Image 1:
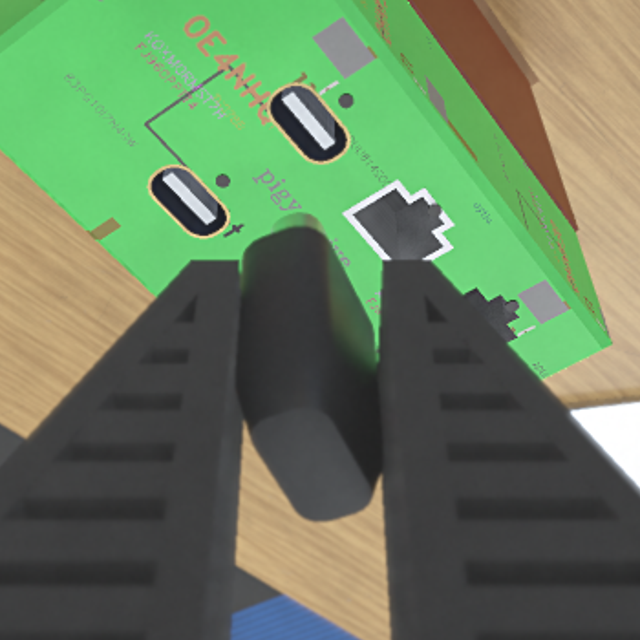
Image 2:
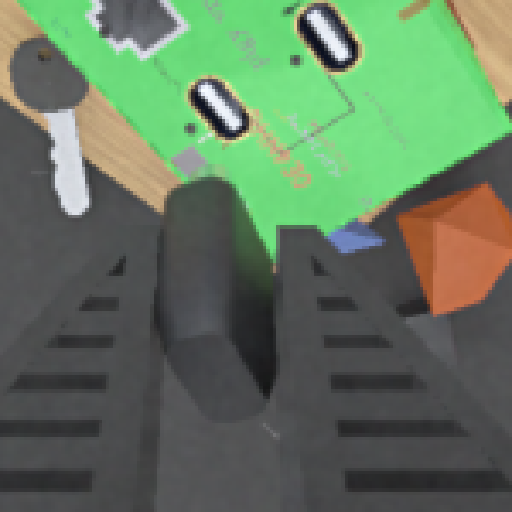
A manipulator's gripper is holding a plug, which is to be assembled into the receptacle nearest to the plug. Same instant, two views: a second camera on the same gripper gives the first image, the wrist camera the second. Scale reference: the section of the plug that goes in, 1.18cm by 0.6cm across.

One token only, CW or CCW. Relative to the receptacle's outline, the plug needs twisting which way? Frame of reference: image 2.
CCW
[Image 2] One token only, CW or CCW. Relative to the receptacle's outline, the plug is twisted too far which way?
CW
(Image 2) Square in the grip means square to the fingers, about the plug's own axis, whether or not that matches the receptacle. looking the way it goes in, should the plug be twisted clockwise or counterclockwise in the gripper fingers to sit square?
clockwise
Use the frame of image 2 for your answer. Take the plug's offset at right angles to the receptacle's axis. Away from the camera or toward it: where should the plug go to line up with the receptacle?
Away from it
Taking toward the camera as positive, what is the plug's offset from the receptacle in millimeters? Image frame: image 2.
1 mm
